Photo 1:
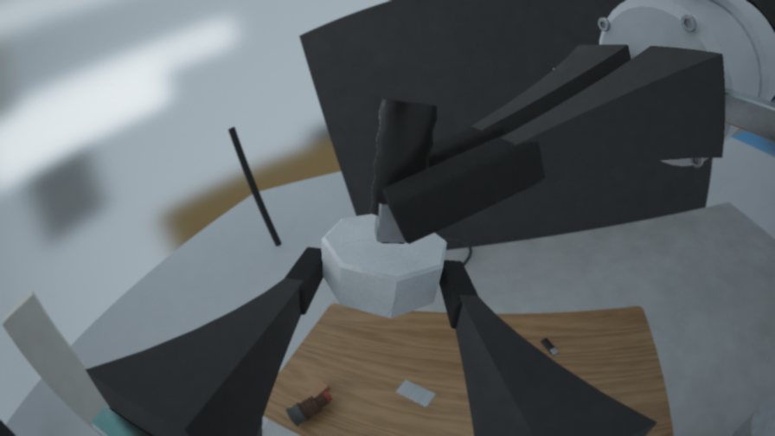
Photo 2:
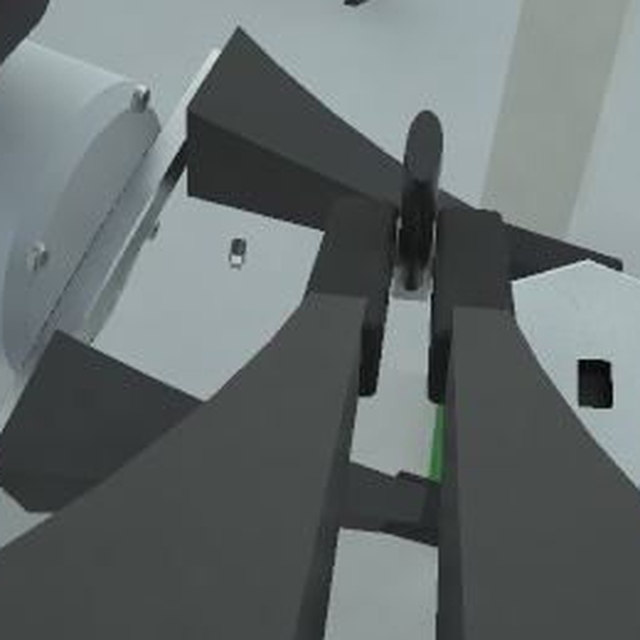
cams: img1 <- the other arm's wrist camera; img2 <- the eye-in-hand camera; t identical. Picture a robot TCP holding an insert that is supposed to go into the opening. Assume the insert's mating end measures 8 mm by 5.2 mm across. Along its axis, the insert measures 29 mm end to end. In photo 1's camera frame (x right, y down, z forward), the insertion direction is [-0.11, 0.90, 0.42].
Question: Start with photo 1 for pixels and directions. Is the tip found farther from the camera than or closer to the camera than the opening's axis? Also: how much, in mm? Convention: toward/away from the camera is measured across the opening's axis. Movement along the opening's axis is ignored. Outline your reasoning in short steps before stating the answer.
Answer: Photo 1: tip at (392, 236), opening at (391, 239)
Photo 2: tip at (412, 277), opening at (594, 383)
Let g be the gap along the axis, d the offset away from photo 1's camera, and s the offset to the right in photo 1
s ≈ 0.1 mm
In photo 1 it looks 0.6 mm out along the axis: 0.87 g + 0.49 d = 0.6
In photo 2 it looks -29.7 mm across the axis (right is positive): 0.95 d + 0.3 s = -29.7
Solving: g = 18.3 mm, d = -31.3 mm
Answer: closer, 31.3 mm
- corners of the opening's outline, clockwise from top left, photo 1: (378, 234), (402, 235), (405, 243), (380, 243)
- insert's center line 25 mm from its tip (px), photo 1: (407, 124)
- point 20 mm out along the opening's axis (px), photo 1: (399, 185)
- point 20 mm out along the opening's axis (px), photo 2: (628, 326)
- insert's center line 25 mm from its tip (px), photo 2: (422, 168)
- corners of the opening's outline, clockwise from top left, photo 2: (576, 358), (611, 360), (613, 408), (577, 407)
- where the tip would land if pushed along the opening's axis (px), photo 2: (406, 334)
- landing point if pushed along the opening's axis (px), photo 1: (384, 297)
